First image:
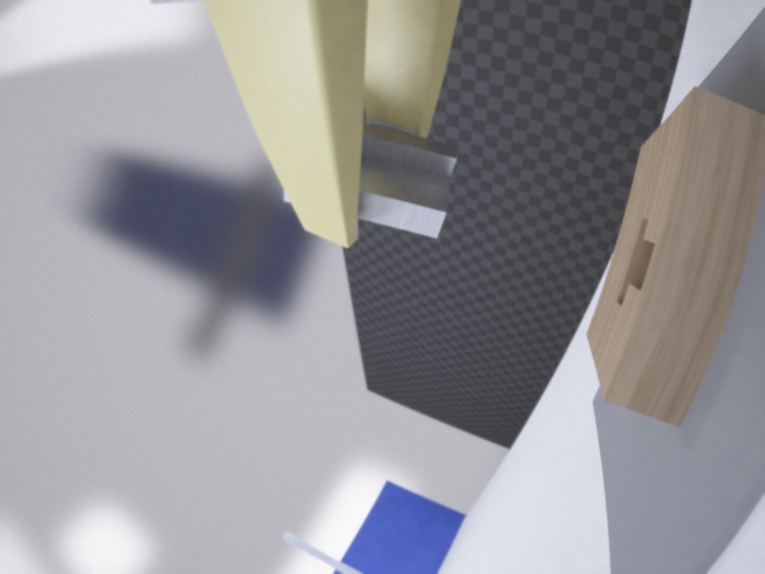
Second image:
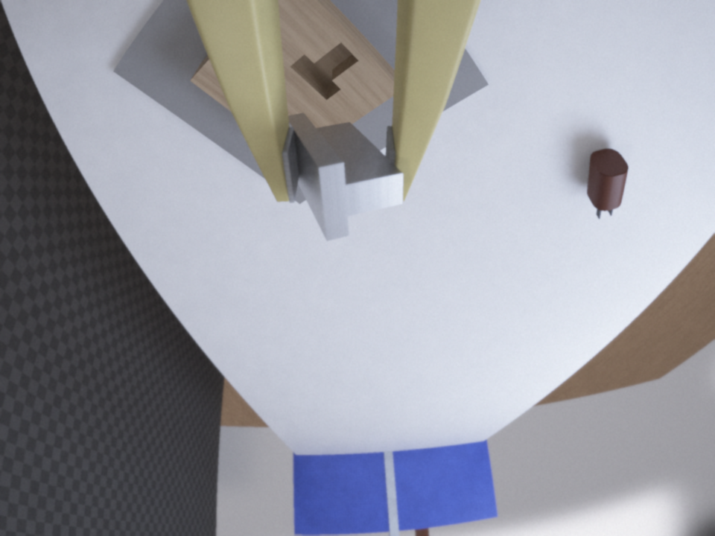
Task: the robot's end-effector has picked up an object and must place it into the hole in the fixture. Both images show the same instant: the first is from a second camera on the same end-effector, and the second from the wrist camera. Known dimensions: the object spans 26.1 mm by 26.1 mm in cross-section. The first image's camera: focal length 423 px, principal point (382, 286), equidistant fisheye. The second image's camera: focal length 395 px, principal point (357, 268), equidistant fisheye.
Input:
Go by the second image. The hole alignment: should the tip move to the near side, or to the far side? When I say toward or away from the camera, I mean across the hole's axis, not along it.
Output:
near side
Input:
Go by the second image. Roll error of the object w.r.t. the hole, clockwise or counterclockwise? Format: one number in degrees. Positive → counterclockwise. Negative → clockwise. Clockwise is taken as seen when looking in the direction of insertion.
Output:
-39
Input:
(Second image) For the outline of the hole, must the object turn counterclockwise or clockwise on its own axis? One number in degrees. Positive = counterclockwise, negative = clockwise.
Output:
+39
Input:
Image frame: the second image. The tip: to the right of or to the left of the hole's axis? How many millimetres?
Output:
3.2 mm left
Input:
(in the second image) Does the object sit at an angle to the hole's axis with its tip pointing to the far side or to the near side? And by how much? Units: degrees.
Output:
15° to the far side
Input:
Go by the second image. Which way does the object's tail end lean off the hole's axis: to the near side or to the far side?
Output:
near side
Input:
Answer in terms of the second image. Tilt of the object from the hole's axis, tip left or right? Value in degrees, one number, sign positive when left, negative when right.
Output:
+16
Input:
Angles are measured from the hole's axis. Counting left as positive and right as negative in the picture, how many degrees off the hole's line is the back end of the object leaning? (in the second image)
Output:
-16°
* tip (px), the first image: (444, 199)
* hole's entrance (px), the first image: (638, 262)
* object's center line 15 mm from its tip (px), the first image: (400, 187)
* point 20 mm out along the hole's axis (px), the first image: (578, 240)
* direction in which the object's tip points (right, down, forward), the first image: [0.97, 0.24, 0.01]
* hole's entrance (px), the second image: (328, 67)
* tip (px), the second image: (320, 139)
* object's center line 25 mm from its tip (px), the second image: (338, 164)
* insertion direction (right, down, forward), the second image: [-0.05, -0.81, 0.58]
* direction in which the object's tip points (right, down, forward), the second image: [-0.34, -0.61, 0.71]
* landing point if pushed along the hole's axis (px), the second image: (322, 71)
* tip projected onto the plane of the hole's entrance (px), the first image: (636, 260)
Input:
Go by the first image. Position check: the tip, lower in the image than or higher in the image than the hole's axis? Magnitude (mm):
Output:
0.2 mm higher
